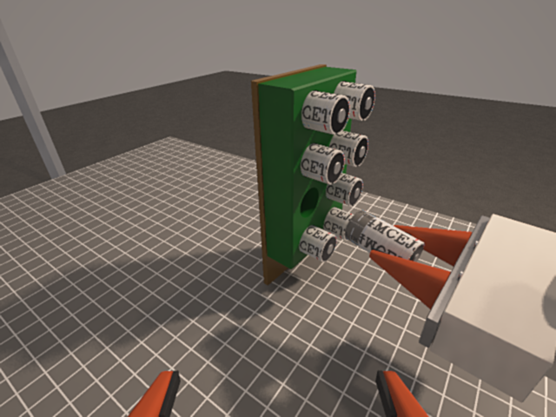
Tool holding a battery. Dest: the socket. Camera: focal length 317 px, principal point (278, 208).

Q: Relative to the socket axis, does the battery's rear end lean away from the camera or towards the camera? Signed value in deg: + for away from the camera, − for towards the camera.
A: -3
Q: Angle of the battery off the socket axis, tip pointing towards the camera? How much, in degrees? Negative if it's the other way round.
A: -3
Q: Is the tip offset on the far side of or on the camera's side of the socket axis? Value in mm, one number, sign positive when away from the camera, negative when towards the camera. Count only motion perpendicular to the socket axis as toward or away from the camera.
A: 2.0
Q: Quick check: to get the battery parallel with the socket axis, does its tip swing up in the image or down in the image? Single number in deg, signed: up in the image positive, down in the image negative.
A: -8
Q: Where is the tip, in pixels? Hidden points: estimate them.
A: (354, 224)
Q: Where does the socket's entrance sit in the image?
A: (309, 202)
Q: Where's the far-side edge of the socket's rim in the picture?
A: (316, 205)
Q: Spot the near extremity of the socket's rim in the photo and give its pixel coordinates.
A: (302, 199)
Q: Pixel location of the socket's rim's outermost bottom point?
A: (303, 217)
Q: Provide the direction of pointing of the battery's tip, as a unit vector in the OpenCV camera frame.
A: [-0.67, -0.45, 0.59]
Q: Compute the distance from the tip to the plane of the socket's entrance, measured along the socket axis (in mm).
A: 43.2 mm
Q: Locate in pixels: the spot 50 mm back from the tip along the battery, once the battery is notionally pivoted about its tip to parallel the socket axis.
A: (419, 250)
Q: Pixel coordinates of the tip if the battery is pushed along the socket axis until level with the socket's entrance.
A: (309, 206)
